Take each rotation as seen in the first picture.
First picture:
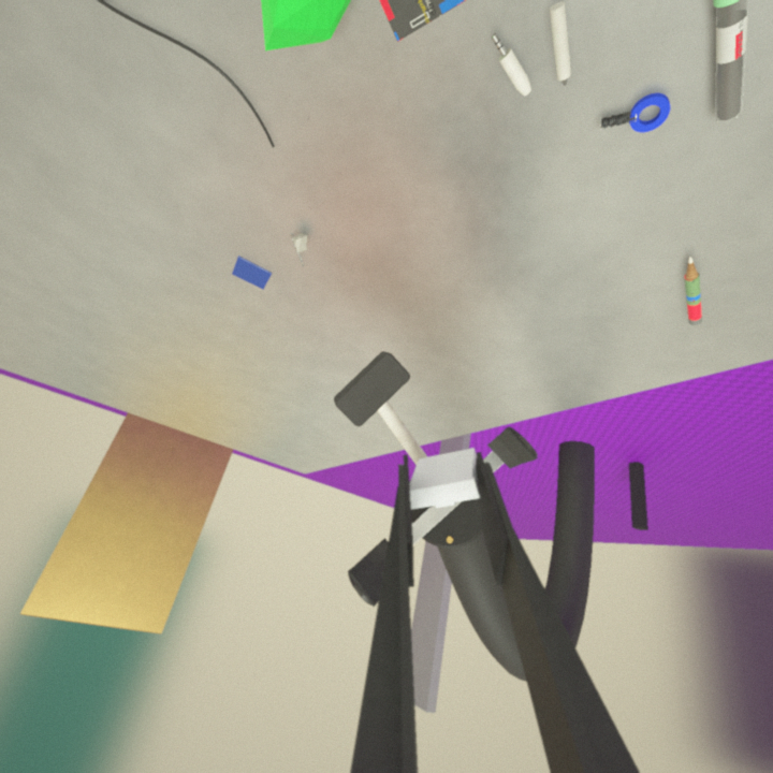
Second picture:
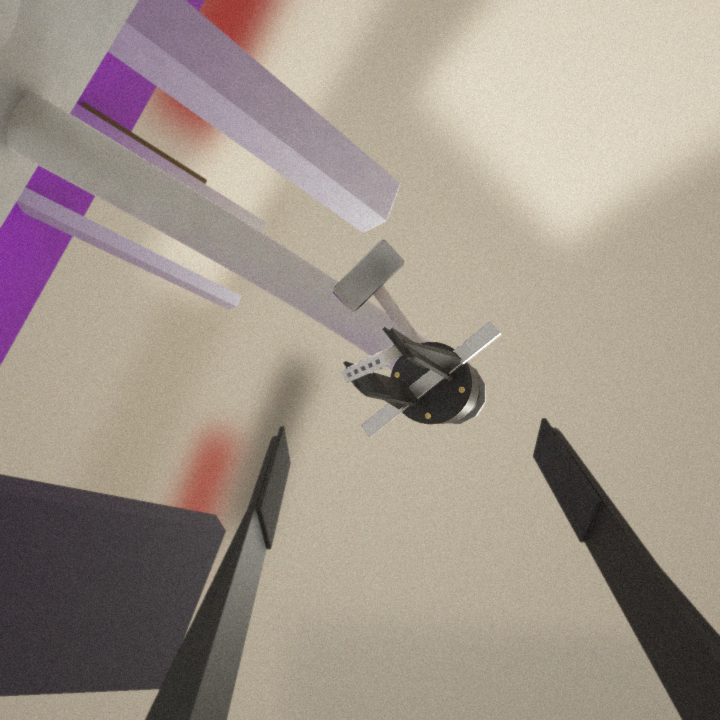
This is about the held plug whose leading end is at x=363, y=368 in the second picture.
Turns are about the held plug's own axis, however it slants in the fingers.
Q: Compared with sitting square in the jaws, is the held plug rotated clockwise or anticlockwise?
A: anticlockwise
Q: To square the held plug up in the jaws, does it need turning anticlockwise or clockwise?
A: clockwise
